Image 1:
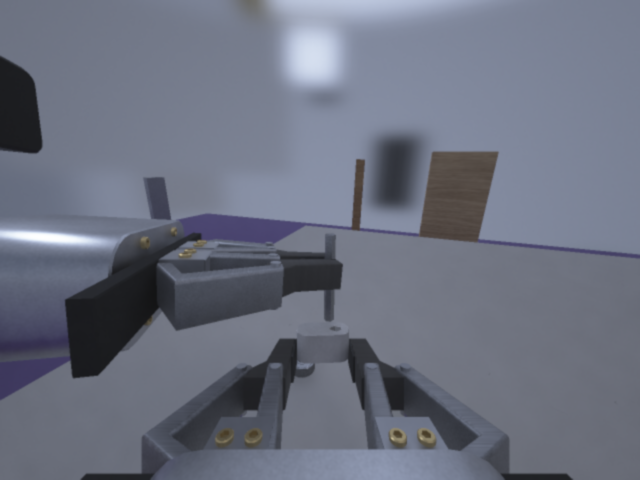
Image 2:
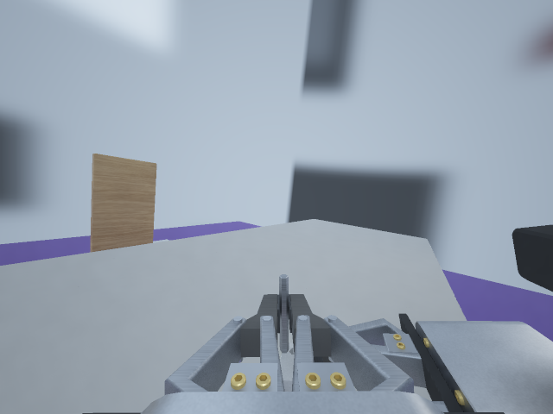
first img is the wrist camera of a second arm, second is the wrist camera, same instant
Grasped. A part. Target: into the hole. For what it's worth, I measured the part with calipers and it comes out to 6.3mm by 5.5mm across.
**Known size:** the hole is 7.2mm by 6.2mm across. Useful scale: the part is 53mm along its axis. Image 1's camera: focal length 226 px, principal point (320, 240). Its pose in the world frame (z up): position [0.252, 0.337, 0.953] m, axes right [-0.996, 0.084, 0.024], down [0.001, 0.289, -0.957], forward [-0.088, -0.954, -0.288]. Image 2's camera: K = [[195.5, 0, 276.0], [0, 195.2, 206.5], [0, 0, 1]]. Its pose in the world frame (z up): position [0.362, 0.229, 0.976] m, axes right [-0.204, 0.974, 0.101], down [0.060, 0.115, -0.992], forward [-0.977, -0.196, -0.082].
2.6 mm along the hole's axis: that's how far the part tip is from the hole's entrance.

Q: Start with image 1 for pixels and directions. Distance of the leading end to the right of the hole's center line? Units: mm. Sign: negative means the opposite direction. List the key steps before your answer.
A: Leading end at (328, 319), hole at (335, 328)
Gap along the axis ≈ 2.6 mm
Pushed straight in, it lands at (328, 323)
Its miss has a component of 6.9 px left
Scale that way ≈ 1.67 px/mm
Offset = 6.9 / 1.67 = 4.1 mm
=> -4.1

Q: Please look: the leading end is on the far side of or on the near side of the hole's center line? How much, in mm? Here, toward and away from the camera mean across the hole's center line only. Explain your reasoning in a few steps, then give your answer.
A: Image 1: leading end at (328, 319), hole at (335, 328)
Image 2: leading end at (284, 350), hole at (294, 350)
Let g be the gap along the axis, d the offset away from image 1's camera, and s the offset to the right in image 1
s ≈ -4.1 mm
In image 1 it looks 4.7 mm out along the axis: 0.91 g + 0.42 d + 0.01 s = 4.7
In image 2 it looks -6.8 mm across the axis (right is positive): -0.94 d + 0.35 s = -6.8
Solving: g = 2.6 mm, d = 5.7 mm
=> 5.7 mm to the far side

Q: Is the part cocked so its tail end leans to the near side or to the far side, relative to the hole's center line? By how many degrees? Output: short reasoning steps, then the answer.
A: If it were straight, the part would be seen about 67° from end-on
It's seen about 60° from end-on
Its tail end leans 67 - 60 = 7° to the near side, so its leading end points to the far side
=> 7° to the near side
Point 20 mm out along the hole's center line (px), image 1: (335, 294)
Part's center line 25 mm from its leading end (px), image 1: (329, 280)
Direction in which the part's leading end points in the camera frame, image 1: [-0.01, 0.98, 0.18]
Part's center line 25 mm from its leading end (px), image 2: (284, 315)
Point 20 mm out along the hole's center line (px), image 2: (290, 323)
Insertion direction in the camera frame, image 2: [0.13, 0.99, 0.03]
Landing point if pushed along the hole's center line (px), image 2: (284, 353)

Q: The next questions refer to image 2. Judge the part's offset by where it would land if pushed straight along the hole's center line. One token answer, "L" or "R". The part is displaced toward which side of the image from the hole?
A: L

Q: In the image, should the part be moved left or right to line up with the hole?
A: Right

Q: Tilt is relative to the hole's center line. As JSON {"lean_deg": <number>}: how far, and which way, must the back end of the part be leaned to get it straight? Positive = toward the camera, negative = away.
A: {"lean_deg": -2}
